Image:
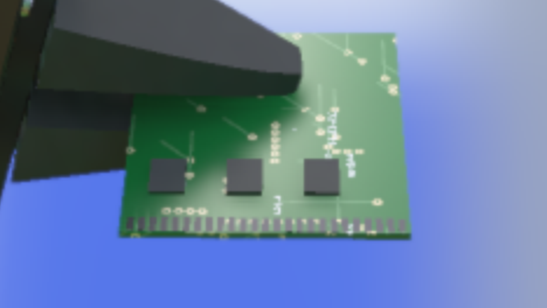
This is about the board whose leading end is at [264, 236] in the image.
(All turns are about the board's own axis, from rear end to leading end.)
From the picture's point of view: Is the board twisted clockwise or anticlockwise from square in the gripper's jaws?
anticlockwise

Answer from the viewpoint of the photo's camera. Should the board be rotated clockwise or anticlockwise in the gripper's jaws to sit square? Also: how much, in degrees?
clockwise, 17°

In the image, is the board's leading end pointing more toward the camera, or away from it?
toward

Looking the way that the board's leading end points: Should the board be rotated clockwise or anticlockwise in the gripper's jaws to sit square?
anticlockwise
